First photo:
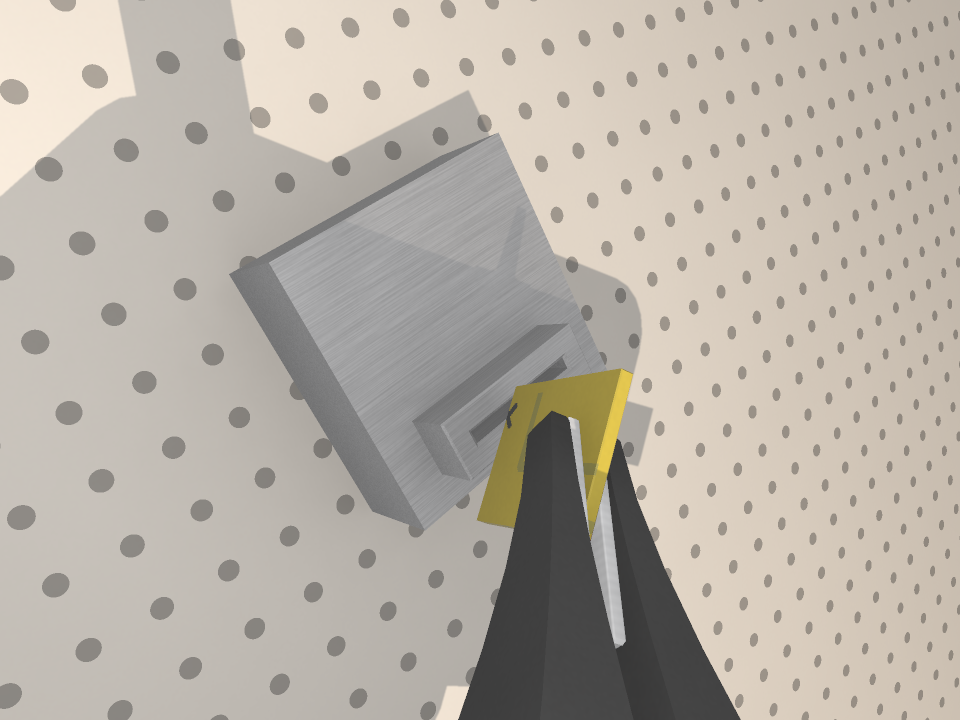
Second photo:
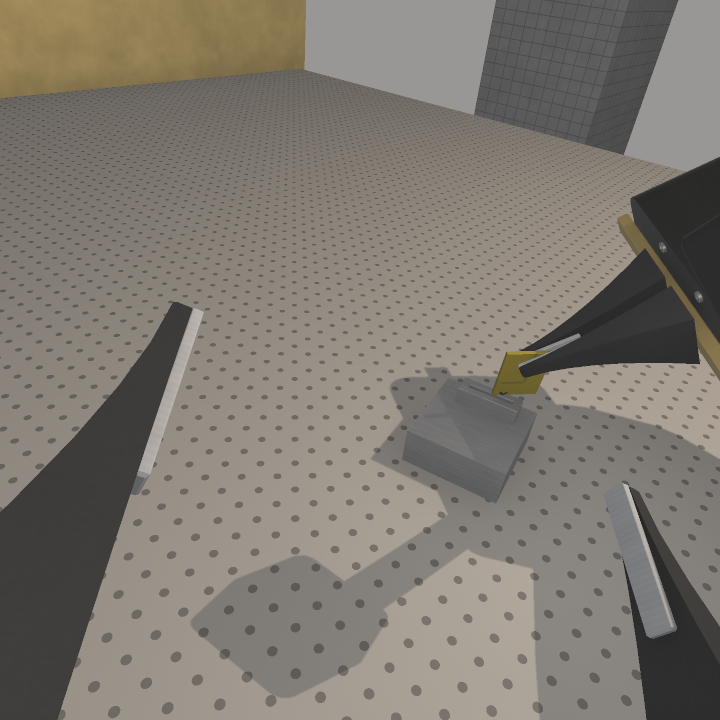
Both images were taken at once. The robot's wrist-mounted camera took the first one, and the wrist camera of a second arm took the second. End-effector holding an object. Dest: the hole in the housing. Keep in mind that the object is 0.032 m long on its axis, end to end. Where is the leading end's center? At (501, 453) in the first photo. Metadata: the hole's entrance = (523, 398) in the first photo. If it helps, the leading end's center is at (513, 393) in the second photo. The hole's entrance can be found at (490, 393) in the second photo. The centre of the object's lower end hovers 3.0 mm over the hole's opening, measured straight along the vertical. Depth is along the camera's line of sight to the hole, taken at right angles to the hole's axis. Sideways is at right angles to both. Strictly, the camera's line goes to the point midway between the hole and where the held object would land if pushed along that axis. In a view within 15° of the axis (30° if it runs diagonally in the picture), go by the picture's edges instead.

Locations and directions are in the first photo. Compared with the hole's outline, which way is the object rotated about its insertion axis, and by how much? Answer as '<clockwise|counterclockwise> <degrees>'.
counterclockwise 36

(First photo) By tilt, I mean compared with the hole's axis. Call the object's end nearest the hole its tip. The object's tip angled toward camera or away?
away

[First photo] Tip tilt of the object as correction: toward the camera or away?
As correction, the tip should be tilted 10° toward the camera.

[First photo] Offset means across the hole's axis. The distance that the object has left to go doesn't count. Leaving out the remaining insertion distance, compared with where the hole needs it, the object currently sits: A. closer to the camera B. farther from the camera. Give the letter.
A

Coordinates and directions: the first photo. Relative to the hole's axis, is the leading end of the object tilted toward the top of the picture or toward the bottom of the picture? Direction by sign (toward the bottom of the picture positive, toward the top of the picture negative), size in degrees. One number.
+5

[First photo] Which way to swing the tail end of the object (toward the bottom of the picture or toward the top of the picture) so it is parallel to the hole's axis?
down

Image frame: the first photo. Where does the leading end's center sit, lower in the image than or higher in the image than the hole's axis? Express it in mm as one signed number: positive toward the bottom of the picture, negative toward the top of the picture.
+10.1

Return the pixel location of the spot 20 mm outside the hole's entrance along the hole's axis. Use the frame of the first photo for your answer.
(600, 404)

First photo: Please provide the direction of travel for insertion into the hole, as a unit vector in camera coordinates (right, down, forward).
[-0.57, 0.00, 0.82]

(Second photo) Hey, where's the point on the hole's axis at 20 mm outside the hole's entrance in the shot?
(499, 364)

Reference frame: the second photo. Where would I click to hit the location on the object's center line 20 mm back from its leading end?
(523, 368)

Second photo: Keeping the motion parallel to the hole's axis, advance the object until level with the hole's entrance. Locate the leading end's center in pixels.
(512, 397)

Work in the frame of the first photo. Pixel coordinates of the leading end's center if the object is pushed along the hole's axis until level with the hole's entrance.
(491, 452)

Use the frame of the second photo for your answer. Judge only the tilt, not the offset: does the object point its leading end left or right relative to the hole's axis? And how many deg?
3° left

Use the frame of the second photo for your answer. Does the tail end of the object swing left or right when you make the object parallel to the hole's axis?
left
